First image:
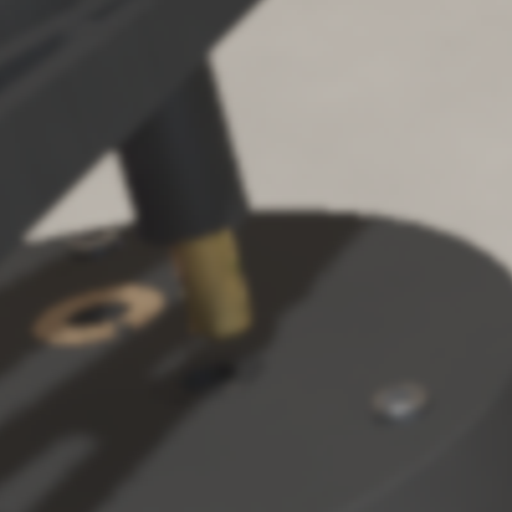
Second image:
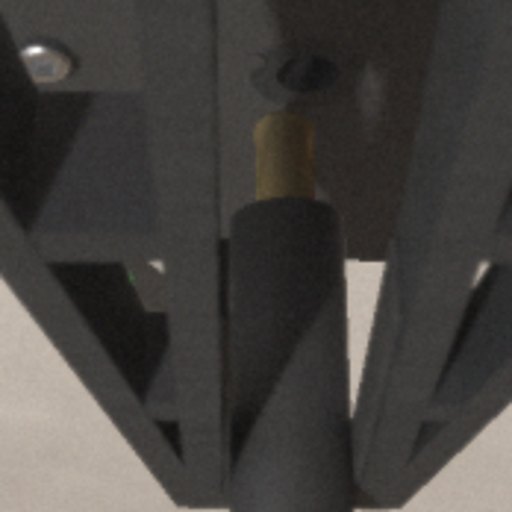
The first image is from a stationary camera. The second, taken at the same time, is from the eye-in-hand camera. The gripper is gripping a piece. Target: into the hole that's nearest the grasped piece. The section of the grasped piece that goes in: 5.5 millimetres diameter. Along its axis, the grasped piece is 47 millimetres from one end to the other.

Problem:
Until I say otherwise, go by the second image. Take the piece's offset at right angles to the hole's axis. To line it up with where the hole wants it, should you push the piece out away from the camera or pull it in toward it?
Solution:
Pull in
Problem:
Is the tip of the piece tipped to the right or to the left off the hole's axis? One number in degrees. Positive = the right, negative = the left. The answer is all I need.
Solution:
0
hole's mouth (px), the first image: [208, 377]
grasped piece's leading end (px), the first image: [225, 331]
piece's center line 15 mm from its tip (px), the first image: [183, 180]
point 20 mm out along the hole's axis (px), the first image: [152, 177]
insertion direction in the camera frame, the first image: [0.16, 0.87, 0.47]
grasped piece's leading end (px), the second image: [284, 121]
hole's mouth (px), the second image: [308, 74]
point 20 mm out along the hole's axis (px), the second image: [313, 265]
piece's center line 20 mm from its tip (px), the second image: [288, 315]
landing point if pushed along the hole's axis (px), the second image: [283, 83]
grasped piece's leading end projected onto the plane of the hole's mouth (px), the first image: [236, 372]
